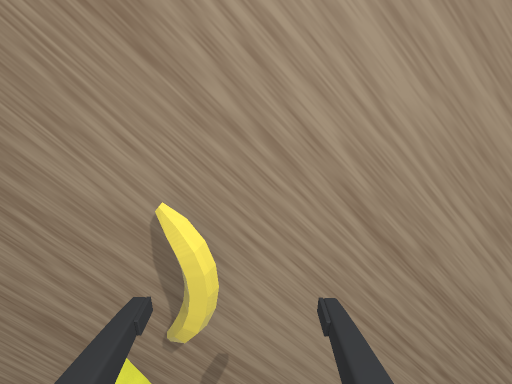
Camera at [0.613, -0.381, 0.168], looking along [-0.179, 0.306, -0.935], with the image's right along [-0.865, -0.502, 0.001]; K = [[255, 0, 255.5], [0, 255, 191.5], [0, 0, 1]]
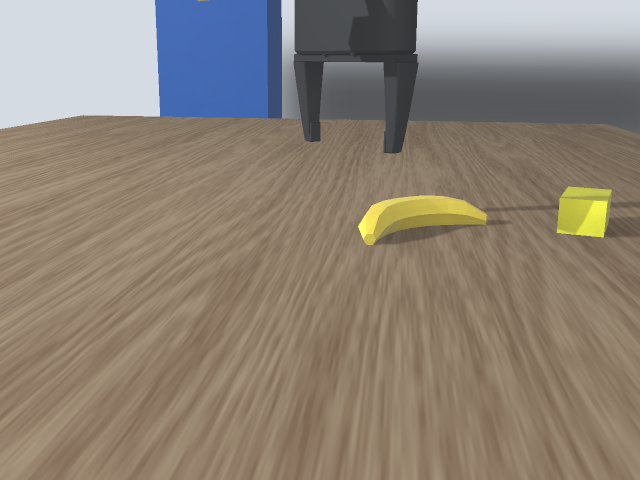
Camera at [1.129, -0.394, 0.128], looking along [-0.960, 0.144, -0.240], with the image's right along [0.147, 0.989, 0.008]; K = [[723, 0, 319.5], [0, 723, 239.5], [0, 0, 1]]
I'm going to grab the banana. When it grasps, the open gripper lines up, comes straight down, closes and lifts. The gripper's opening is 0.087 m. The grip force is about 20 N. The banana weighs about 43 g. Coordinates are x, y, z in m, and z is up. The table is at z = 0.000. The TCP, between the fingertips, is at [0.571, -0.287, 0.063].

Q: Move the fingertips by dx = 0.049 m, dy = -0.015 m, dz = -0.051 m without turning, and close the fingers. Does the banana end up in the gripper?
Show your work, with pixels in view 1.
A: Open fingertips: [120, 199] and [252, 200]
Their height above the table: 0.013 m
Way in: clear.
Between the pads: nothing. They close 0.008 m to the side of it.
Answer: No

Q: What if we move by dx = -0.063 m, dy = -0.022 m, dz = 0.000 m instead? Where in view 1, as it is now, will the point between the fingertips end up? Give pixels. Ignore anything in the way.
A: [356, 320]

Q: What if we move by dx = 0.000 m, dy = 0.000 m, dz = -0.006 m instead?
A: [235, 295]
